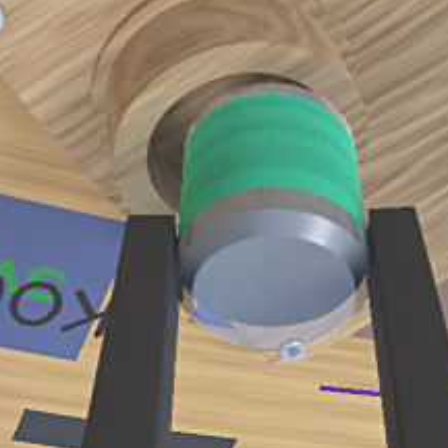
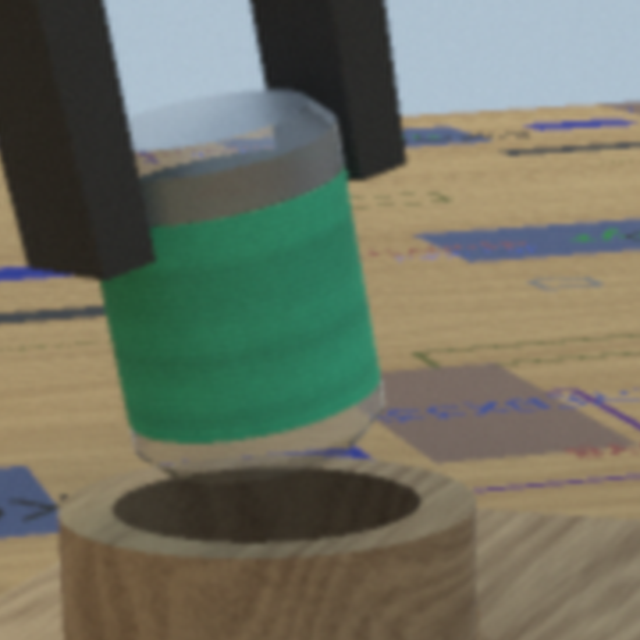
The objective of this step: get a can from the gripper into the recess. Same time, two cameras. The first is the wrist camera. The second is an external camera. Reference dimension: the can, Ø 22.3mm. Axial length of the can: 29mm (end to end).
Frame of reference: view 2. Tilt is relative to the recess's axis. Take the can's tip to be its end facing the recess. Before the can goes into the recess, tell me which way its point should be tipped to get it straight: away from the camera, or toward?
Toward

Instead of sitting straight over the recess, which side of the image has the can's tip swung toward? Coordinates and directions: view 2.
Right

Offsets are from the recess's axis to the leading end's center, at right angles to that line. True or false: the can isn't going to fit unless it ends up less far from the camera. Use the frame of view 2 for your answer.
True
